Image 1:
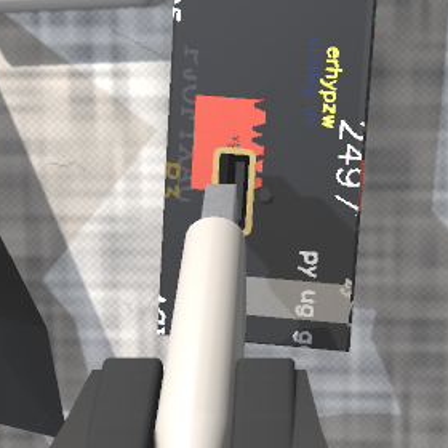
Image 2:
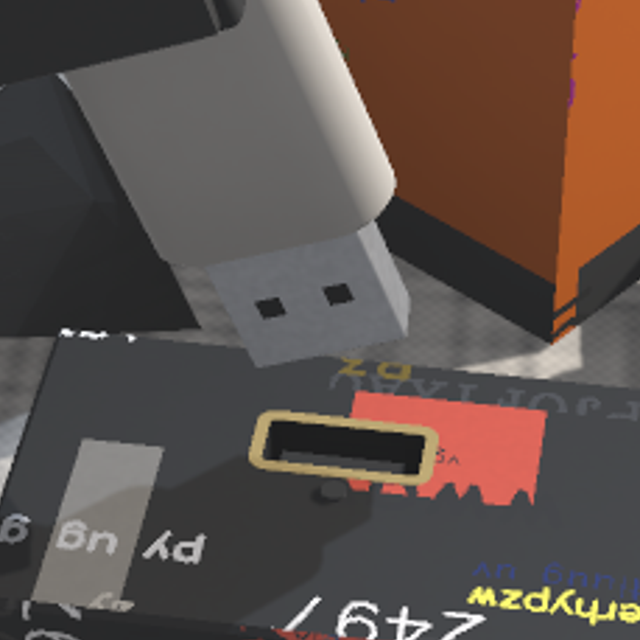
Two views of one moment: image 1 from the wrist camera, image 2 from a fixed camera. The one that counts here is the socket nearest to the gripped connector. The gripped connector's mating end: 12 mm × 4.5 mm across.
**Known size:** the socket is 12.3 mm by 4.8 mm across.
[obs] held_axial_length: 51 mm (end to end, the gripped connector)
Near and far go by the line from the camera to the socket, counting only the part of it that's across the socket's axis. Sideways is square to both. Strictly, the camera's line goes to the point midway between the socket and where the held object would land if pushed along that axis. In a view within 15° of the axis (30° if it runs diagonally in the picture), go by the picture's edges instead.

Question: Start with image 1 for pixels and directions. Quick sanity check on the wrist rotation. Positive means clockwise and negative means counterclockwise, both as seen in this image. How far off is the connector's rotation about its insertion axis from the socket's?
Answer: -3°
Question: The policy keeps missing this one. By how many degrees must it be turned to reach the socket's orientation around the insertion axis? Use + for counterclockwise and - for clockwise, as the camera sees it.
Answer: -3°
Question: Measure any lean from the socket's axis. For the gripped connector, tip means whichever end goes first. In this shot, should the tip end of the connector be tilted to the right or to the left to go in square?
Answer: It should be tilted to the right.
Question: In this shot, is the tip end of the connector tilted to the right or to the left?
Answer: It's tilted to the left.
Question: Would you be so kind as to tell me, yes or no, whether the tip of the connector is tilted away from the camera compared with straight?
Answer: No
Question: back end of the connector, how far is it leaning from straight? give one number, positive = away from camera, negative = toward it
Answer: +17°
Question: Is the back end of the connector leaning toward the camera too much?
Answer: No
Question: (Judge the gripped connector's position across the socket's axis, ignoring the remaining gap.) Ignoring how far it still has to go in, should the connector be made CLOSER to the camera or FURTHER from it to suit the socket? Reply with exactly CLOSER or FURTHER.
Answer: CLOSER
